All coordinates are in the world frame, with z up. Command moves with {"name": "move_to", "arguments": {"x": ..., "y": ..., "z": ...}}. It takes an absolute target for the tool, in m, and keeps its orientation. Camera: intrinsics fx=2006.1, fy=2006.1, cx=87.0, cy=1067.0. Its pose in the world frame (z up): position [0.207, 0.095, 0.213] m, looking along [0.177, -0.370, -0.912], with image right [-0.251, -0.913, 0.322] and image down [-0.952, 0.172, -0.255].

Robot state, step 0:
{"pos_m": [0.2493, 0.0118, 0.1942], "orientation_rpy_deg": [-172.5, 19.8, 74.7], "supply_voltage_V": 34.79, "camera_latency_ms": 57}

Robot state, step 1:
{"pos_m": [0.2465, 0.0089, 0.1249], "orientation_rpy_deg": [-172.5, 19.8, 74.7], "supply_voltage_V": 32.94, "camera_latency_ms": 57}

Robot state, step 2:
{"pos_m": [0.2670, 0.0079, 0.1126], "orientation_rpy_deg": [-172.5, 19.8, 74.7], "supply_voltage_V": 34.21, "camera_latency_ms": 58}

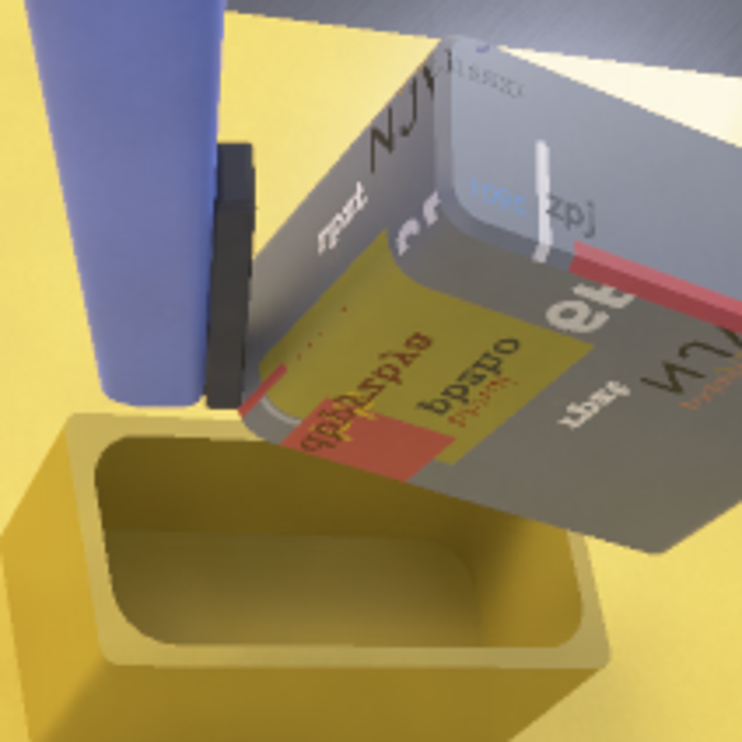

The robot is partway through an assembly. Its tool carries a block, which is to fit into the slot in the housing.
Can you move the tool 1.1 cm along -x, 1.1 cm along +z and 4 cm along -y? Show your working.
Now at [0.2670, 0.0079, 0.1126]
Move by [-0.0110, -0.0400, 0.0110]
x: 0.2670 - 0.0110 = 0.2560
y: 0.0079 - 0.0400 = -0.0321
z: 0.1126 + 0.0110 = 0.1236
Answer: {"name": "move_to", "arguments": {"x": 0.2560, "y": -0.0321, "z": 0.1236}}

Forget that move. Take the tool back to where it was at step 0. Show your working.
Now at [0.2670, 0.0079, 0.1126]
Move by [-0.0177, 0.0039, 0.0816]
x: 0.2670 - 0.0177 = 0.2493
y: 0.0079 + 0.0039 = 0.0118
z: 0.1126 + 0.0816 = 0.1942
Answer: {"name": "move_to", "arguments": {"x": 0.2493, "y": 0.0118, "z": 0.1942}}
